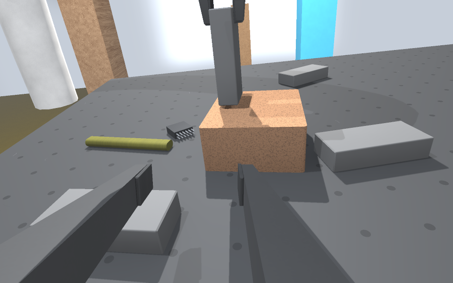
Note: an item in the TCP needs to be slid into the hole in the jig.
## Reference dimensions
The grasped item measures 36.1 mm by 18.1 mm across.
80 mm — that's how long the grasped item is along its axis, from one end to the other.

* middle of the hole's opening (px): [238, 100]
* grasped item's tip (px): [231, 99]
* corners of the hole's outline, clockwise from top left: [230, 94], [252, 93], [248, 107], [223, 108]
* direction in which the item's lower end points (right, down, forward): [0.09, 0.89, 0.45]
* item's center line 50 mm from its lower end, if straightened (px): [226, 45]
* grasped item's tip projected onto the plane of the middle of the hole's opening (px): [231, 101]

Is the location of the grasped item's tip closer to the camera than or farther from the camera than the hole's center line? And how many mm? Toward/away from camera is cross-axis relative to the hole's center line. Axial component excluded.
Hard to tell from this view: probably between 9.0 mm closer and 4.0 mm farther. A closer look or another angle would help.

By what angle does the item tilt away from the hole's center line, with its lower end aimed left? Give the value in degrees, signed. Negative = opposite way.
0

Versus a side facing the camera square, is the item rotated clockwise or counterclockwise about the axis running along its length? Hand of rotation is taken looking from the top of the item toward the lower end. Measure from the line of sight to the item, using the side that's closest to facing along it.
clockwise

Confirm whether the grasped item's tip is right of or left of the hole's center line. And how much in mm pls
left, 7.0 mm

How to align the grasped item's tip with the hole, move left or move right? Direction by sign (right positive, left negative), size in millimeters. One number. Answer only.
7.0
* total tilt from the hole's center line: 0°
